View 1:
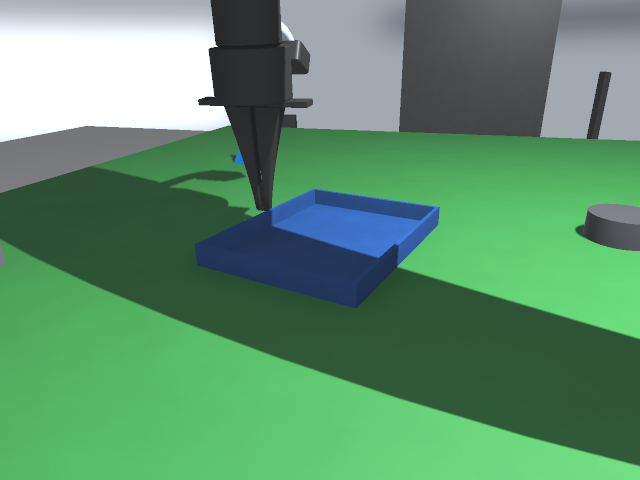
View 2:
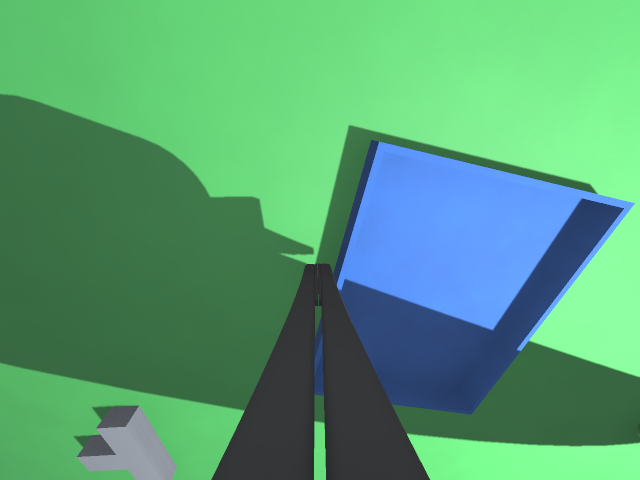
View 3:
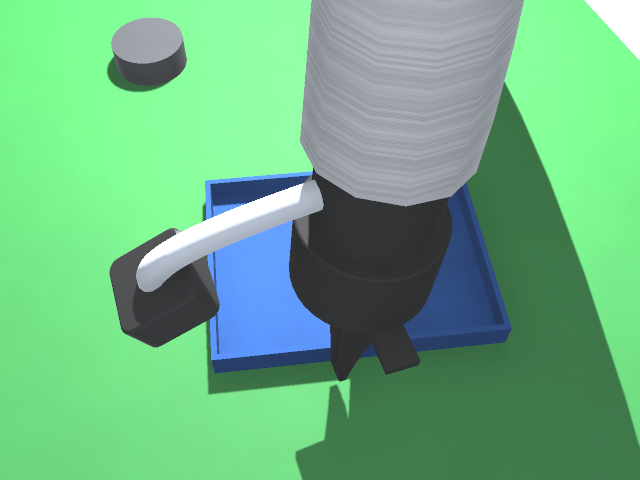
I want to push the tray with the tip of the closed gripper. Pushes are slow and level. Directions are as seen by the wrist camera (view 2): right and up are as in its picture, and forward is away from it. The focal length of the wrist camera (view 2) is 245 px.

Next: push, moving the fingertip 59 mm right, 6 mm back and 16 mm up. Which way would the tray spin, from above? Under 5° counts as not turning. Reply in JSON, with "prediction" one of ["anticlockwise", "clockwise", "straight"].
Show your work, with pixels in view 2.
The push goes from [317, 266] to [409, 242].
In view 2, it goes mostly right.
The center of mass is at [429, 302]. Projected to the push's height, it's at [434, 310].
The push's line passes above the center of mass.
Pushing right, above the center of mass, turns it clockwise.
Answer: {"prediction": "clockwise"}

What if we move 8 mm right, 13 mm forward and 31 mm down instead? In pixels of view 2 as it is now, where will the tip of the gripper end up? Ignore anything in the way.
[328, 307]

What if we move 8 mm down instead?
[317, 278]

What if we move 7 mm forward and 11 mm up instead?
[317, 249]
